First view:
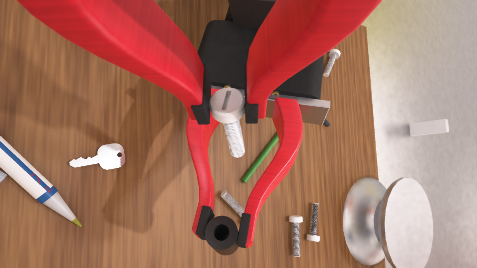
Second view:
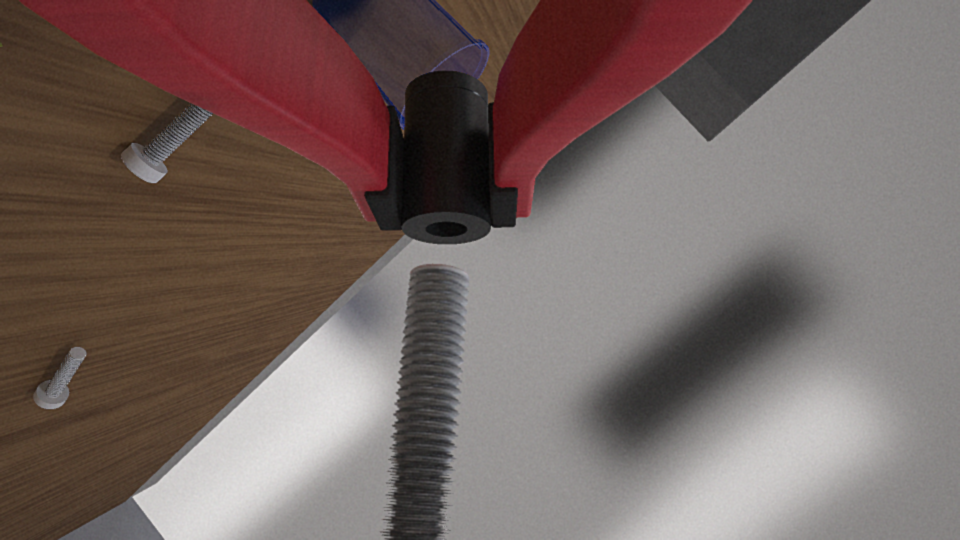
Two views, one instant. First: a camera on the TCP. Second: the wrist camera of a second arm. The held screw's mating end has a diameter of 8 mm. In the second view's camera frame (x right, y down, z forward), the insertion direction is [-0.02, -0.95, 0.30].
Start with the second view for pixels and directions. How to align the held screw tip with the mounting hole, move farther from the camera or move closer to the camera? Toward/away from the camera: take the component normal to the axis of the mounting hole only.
Farther
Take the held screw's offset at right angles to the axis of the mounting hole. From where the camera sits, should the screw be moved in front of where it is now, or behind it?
behind
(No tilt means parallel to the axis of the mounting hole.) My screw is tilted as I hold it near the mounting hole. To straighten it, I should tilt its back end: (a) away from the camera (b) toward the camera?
a
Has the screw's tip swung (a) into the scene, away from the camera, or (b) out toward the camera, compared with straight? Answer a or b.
a
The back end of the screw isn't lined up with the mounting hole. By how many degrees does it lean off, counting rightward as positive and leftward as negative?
-5°
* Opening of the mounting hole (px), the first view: [221, 232]
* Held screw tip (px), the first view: [237, 151]
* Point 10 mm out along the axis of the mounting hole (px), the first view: [219, 229]
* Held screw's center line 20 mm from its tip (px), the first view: [233, 131]
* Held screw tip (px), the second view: [439, 274]
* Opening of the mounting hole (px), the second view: [446, 229]
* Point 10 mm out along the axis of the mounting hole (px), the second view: [446, 276]
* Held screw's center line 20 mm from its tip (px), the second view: [424, 432]
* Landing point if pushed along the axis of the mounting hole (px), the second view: [440, 126]
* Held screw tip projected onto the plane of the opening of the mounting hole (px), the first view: [239, 166]
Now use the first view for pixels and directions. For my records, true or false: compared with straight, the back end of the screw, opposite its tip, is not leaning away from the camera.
False
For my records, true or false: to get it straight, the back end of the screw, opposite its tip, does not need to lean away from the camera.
True
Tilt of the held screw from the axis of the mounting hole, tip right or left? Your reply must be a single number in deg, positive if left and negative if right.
-2
